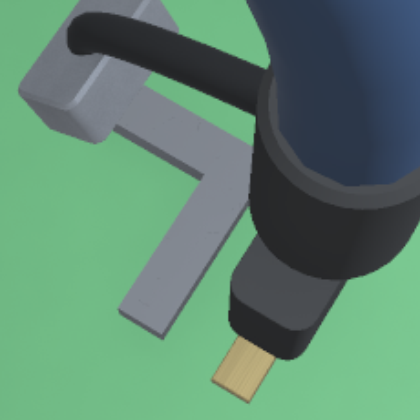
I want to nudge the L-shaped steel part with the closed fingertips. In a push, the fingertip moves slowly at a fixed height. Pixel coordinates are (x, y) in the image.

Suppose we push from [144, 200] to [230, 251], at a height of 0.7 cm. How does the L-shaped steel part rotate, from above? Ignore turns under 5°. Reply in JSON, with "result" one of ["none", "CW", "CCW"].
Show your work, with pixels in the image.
In the image, it goes mostly right.
The center of mass is at [179, 189].
The push's line passes below the center of mass.
Pushing right, below the center of mass, turns it counterclockwise.
Answer: {"result": "CCW"}
